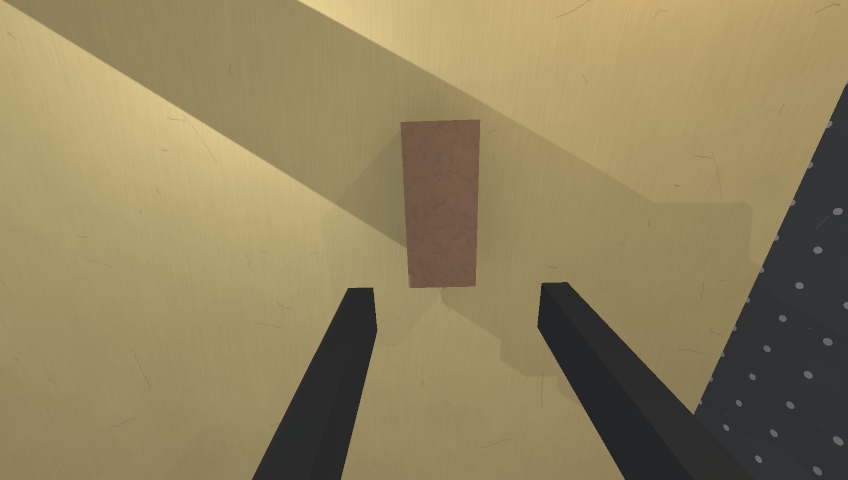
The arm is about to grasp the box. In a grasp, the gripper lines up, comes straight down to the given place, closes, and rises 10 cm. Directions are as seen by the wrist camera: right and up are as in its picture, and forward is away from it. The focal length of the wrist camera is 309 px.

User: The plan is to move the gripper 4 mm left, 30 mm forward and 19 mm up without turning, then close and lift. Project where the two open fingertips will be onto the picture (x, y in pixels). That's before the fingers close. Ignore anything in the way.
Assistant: [377, 256] and [507, 252]

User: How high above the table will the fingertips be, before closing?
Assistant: 34 mm

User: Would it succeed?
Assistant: No.

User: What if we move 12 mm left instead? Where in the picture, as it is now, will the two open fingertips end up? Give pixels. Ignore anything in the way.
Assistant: [345, 308] and [508, 304]

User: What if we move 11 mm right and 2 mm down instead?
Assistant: [404, 312] and [568, 308]

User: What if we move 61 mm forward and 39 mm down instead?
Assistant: [391, 353] and [499, 350]

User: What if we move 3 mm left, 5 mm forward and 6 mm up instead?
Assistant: [370, 292] and [527, 288]

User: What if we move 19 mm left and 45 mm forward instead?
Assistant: [353, 290] and [471, 287]

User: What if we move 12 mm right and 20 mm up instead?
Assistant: [406, 257] and [569, 252]

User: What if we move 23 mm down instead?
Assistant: [375, 367] and [538, 363]
